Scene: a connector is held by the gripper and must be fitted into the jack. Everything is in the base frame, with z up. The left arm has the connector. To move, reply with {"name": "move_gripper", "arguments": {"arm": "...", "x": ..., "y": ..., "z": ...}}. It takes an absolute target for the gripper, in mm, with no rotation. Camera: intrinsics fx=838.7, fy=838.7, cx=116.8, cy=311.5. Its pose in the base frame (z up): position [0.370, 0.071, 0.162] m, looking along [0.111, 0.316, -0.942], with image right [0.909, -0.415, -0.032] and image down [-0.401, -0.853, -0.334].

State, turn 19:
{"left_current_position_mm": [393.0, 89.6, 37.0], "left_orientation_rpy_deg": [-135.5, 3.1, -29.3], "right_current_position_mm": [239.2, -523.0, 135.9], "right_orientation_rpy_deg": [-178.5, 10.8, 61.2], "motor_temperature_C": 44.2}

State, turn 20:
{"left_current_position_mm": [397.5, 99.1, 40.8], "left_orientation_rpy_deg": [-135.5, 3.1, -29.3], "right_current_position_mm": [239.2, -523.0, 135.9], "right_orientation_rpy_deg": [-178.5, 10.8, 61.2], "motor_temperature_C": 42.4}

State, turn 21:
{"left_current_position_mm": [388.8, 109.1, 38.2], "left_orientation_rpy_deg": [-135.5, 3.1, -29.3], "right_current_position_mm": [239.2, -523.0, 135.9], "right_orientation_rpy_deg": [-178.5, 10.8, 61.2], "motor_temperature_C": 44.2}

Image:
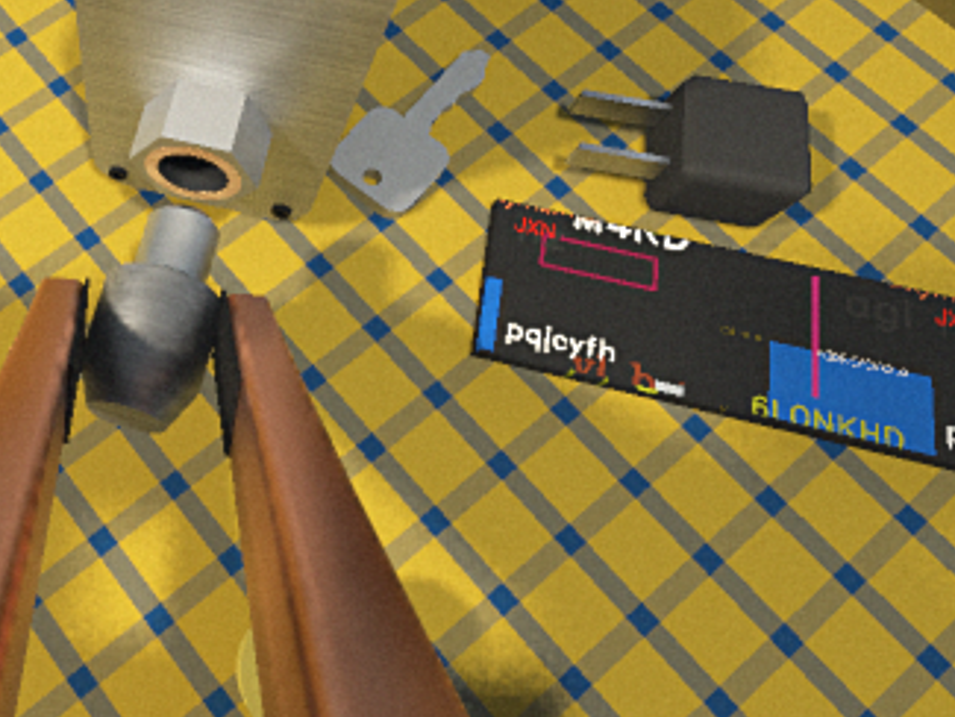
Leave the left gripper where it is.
{"name": "move_gripper", "arguments": {"arm": "left", "x": 388.8, "y": 109.1, "z": 38.2}}
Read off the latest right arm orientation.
[-178.5, 10.8, 61.2]
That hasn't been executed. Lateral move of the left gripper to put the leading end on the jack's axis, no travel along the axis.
{"name": "move_gripper", "arguments": {"arm": "left", "x": 387.8, "y": 110.0, "z": 34.1}}
